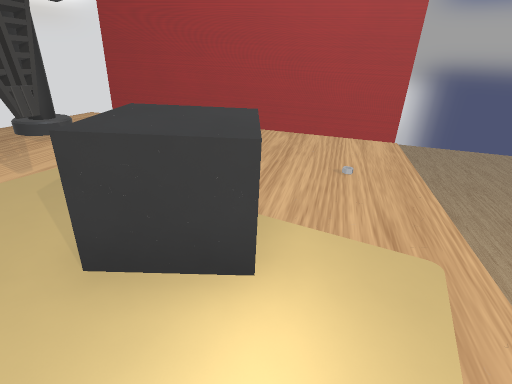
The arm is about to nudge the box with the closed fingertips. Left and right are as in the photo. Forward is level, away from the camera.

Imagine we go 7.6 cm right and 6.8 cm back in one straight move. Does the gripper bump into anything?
Yes.
